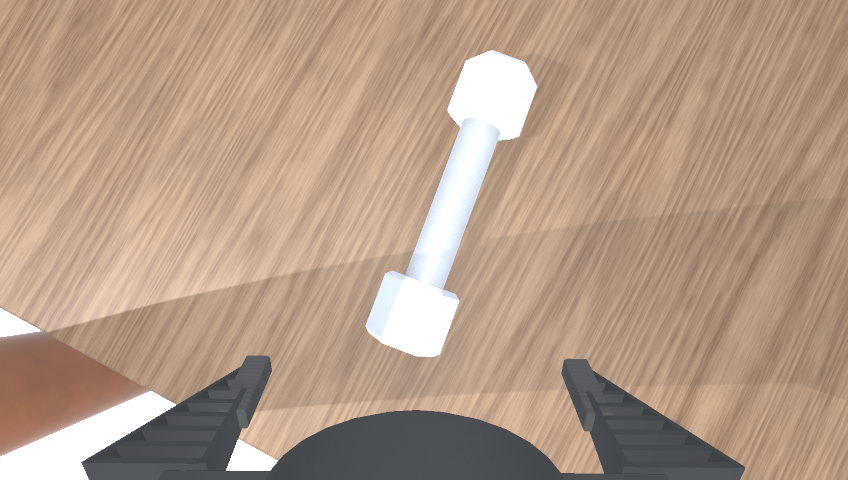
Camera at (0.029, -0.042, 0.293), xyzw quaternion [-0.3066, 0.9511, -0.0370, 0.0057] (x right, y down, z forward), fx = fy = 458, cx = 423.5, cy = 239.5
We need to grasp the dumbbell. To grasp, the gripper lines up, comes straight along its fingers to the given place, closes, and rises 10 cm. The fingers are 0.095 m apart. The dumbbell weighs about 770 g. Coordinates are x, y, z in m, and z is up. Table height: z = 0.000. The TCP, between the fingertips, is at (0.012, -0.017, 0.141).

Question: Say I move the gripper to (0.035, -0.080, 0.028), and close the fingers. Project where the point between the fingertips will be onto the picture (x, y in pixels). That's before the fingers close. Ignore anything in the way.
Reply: (448, 214)

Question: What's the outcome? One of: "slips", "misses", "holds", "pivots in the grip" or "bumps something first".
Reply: slips

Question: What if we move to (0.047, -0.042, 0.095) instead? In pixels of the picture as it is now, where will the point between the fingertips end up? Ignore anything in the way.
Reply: (386, 249)

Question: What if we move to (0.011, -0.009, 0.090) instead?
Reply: (409, 358)

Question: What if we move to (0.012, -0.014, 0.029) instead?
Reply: (415, 330)

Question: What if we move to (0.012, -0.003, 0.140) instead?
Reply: (391, 400)
